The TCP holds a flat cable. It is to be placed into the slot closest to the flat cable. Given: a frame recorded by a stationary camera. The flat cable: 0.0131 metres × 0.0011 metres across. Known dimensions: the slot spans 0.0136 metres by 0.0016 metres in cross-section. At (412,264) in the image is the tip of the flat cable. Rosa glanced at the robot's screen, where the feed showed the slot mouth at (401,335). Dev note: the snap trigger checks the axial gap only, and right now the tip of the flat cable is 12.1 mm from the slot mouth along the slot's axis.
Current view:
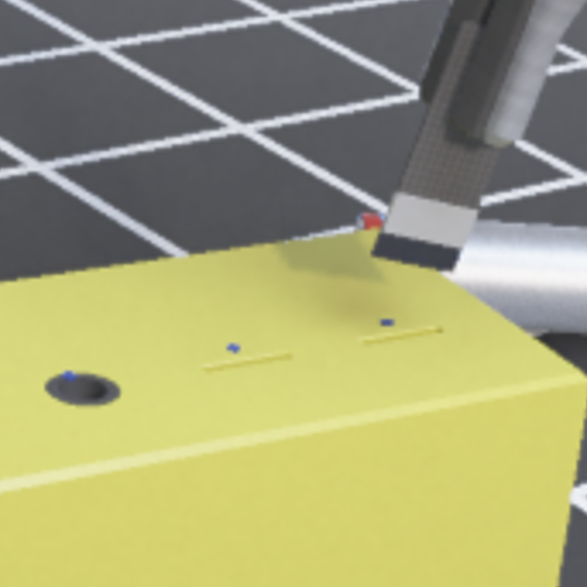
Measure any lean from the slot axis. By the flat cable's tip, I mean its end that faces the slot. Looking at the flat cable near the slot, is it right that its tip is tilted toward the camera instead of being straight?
Yes
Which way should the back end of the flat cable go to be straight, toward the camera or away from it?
Toward the camera, by 5°.
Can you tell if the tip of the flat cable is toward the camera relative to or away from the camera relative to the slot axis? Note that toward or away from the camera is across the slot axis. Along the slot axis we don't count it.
toward
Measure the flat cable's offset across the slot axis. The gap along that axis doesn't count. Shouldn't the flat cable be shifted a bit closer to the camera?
No
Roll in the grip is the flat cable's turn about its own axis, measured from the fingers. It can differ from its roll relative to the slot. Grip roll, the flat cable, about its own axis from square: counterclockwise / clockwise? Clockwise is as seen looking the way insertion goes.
clockwise
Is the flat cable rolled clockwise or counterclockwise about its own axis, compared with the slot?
clockwise
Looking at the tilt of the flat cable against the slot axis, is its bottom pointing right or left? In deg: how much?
left, 13°
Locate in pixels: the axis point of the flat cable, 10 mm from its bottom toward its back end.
(437,200)
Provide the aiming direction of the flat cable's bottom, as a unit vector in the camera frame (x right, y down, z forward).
[-0.36, 0.89, 0.27]
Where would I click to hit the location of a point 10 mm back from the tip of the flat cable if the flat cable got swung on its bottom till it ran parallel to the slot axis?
(421,198)
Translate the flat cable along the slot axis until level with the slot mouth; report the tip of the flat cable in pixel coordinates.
(401,341)
